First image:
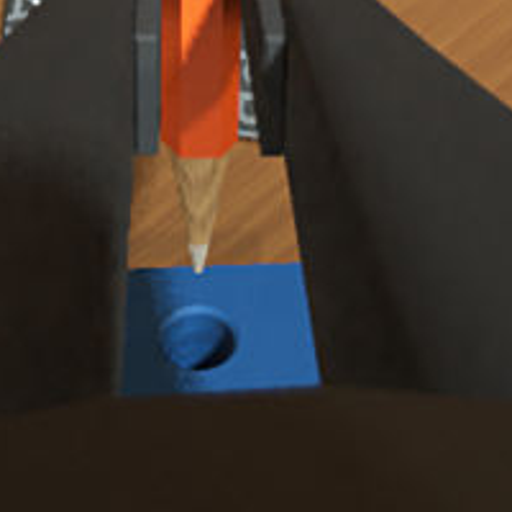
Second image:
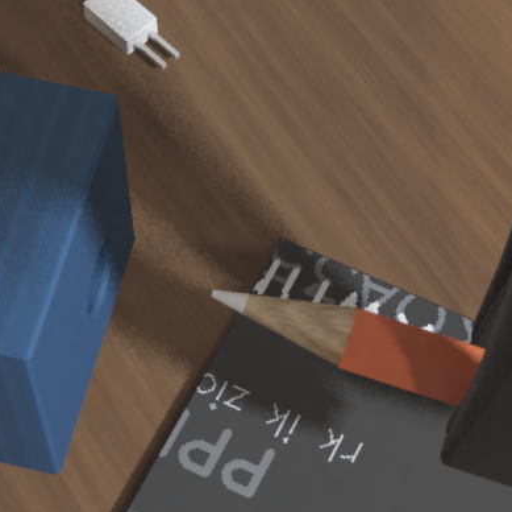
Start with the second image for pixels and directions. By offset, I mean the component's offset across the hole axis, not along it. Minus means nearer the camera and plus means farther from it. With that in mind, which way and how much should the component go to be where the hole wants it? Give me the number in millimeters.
+4.4 mm

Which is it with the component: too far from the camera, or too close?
Too close to the camera, 4.4 mm.

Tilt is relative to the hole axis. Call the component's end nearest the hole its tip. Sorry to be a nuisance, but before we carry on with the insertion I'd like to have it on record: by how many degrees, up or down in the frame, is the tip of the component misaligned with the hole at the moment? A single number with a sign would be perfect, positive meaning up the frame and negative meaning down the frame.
+6°

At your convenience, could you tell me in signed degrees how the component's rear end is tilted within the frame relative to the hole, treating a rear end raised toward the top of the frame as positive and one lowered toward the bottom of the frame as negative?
-6°

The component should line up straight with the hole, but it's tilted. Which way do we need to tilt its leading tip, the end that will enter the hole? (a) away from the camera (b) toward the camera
a

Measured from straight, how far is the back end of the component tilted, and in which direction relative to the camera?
5°, away from the camera

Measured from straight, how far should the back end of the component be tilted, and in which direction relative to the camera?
5°, toward the camera

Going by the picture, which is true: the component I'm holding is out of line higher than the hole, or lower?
higher

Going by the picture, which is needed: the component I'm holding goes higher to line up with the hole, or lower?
lower

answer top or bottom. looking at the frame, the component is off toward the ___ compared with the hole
top
